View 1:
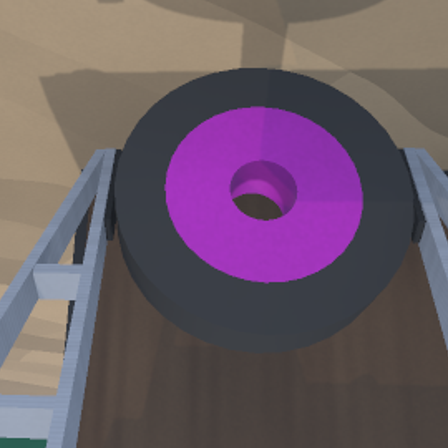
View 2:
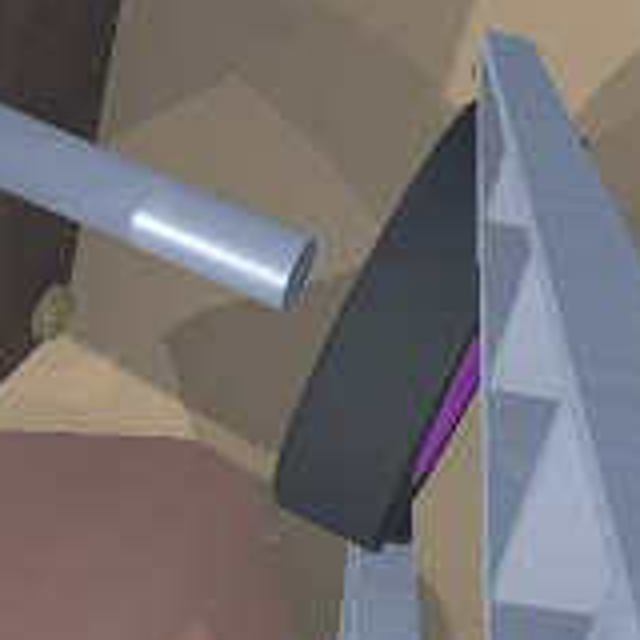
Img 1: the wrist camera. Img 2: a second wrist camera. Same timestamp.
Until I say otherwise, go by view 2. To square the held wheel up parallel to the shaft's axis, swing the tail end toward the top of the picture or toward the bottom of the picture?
up
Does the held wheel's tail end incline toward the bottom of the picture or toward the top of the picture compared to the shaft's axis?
down
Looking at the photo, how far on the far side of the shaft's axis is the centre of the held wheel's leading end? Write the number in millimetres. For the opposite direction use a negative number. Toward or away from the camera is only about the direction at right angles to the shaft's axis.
-0.9
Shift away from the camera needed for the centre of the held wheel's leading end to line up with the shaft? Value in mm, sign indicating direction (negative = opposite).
0.9
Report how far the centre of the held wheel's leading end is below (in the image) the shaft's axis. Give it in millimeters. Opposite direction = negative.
-1.3
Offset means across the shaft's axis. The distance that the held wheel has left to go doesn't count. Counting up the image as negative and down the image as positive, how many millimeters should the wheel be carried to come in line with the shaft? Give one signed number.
+1.3 mm
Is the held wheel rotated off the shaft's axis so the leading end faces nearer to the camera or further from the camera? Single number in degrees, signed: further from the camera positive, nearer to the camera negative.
-3
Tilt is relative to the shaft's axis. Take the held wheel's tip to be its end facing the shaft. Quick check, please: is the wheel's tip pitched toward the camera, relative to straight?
Yes
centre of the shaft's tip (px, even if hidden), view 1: [260, 241]
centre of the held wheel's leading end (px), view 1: [253, 220]
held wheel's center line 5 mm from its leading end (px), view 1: [258, 205]
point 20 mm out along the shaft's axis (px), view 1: [271, 181]
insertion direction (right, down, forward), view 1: [0.08, 0.40, 0.91]
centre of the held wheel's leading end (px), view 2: [382, 295]
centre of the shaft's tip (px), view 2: [298, 275]
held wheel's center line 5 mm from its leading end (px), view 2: [433, 320]
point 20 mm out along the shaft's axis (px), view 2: [506, 364]
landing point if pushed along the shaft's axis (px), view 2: [302, 260]
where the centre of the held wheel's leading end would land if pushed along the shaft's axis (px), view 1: [250, 240]
